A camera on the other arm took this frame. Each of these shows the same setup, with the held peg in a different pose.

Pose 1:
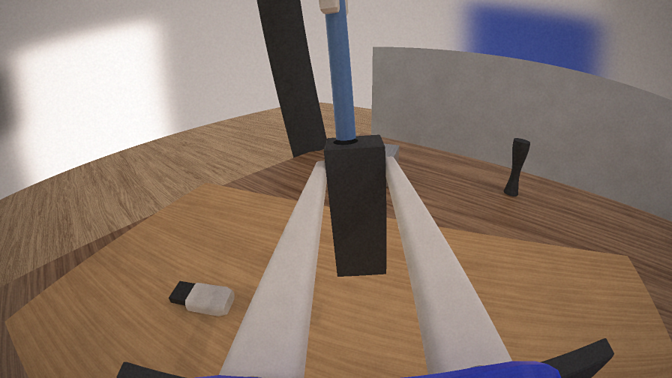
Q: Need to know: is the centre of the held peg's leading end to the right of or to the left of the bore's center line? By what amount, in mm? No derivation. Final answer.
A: right, 0.3 mm

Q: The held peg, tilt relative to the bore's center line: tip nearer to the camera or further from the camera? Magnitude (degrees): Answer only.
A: 0°

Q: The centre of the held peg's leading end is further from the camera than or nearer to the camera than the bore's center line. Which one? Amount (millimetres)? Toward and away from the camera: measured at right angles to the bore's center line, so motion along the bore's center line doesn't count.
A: nearer, 0.1 mm

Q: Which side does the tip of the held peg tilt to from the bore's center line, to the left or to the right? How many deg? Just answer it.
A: 0°

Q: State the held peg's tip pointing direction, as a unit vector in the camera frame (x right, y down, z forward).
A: [0.08, 0.91, 0.41]

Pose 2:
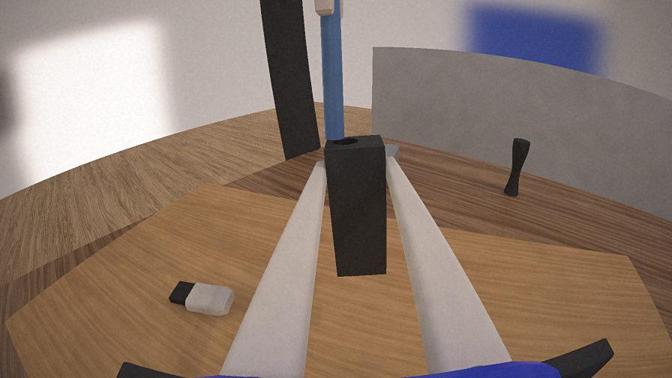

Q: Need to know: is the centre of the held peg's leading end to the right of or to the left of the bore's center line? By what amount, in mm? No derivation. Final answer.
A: left, 5.6 mm

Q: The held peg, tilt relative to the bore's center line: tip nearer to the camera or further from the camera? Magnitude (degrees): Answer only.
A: nearer, 4°

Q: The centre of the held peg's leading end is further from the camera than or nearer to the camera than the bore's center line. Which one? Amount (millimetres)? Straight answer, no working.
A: further, 1.3 mm

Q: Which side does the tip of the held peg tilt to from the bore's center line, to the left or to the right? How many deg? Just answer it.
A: left, 3°

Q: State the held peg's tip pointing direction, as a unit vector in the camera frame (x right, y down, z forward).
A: [0.03, 0.94, 0.34]
